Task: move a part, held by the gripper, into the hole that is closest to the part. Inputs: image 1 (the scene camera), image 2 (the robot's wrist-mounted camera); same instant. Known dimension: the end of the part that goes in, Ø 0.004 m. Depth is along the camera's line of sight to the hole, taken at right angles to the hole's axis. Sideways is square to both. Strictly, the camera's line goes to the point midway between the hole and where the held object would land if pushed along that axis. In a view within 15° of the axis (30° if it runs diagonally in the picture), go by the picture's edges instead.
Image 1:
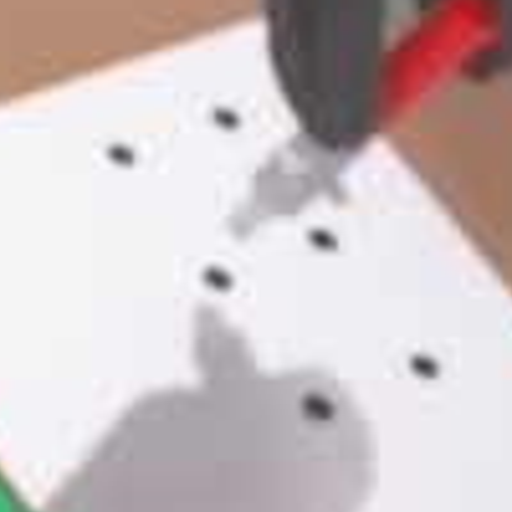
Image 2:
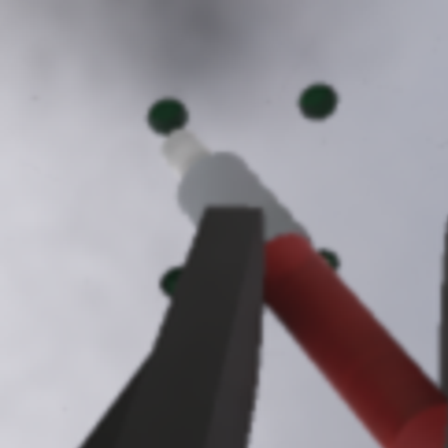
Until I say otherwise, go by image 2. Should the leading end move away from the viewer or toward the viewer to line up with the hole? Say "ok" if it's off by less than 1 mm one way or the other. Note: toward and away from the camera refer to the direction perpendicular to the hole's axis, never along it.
ok
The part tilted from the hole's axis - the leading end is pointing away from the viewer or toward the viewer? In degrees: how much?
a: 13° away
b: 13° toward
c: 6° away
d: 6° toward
b
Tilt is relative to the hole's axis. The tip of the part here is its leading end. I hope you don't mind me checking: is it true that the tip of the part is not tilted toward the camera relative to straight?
No
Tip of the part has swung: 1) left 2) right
1
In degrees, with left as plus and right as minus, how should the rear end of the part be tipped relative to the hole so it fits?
+15°
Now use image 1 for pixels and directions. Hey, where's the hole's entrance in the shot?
[217, 278]
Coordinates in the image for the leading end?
[236, 229]
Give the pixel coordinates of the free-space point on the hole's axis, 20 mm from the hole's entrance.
[267, 169]
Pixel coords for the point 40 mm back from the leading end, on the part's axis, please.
[452, 28]
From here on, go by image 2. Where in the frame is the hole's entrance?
[168, 117]
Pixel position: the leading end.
[178, 145]
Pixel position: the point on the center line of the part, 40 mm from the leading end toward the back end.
[398, 403]
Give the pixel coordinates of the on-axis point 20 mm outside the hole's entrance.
[193, 204]
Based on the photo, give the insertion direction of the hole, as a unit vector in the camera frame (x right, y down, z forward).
[-0.20, -0.43, 0.88]
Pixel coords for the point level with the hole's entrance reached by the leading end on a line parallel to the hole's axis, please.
[168, 112]
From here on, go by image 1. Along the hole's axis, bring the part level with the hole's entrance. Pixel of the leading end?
[215, 274]
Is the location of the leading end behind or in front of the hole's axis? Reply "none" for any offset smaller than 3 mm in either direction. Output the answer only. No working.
none
